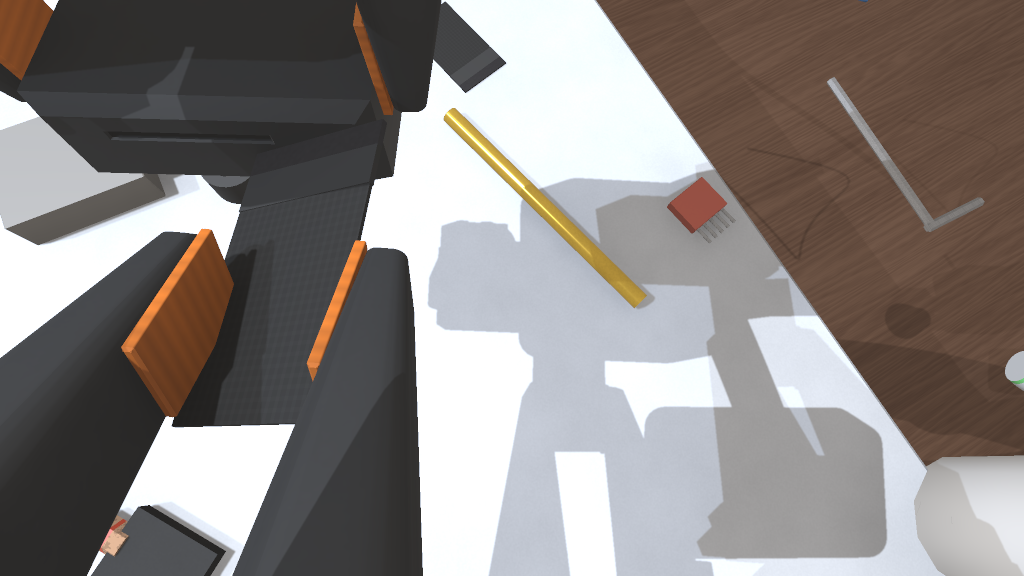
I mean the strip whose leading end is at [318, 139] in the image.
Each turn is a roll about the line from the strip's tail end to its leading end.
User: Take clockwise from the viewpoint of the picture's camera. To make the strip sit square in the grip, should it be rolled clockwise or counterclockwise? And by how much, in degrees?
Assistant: 25.5° clockwise
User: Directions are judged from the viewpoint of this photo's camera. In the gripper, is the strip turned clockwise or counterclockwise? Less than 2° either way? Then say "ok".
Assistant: counterclockwise
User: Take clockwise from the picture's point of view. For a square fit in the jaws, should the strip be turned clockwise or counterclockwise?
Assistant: clockwise
